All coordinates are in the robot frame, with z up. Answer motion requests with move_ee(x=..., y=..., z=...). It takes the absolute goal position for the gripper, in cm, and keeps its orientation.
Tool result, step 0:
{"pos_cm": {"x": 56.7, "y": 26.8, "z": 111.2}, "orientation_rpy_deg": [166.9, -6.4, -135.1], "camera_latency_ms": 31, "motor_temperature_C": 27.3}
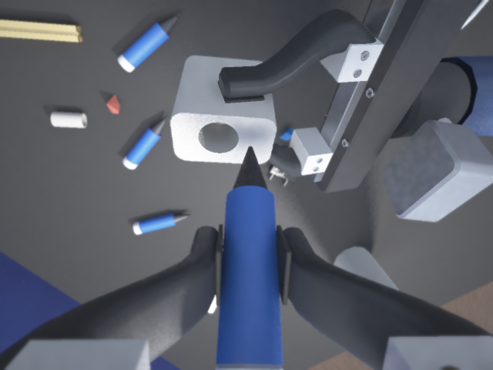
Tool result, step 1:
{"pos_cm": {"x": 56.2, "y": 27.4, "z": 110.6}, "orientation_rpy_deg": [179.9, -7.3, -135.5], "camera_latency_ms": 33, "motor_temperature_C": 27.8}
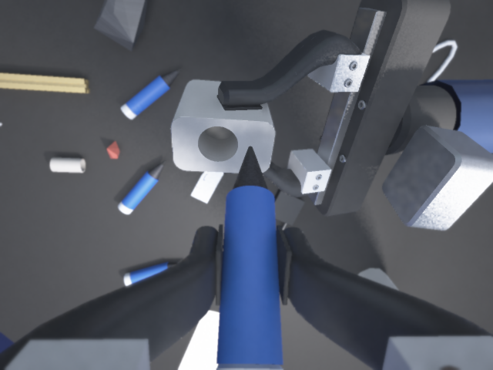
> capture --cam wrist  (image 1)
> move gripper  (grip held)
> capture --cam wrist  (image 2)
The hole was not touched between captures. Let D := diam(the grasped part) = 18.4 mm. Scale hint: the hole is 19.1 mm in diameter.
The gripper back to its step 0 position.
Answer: move_ee(x=56.7, y=26.8, z=111.2)
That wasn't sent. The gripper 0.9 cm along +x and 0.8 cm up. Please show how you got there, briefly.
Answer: Now at {"x": 56.2, "y": 27.4, "z": 110.6}
Move by {"x": 0.9, "y": 0.0, "z": 0.8}
x: 56.2 + 0.9 = 57.1
y: 27.4 + 0.0 = 27.4
z: 110.6 + 0.8 = 111.4
Answer: move_ee(x=57.1, y=27.4, z=111.4)
